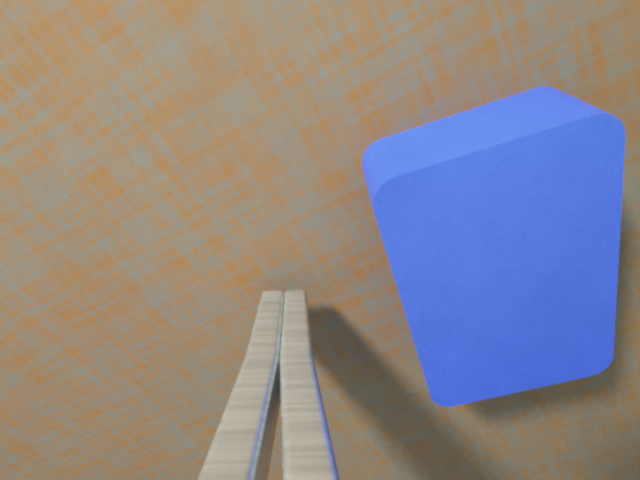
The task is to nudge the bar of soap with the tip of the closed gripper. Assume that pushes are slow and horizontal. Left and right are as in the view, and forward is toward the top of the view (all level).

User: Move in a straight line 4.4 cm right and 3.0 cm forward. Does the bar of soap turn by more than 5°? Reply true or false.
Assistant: true
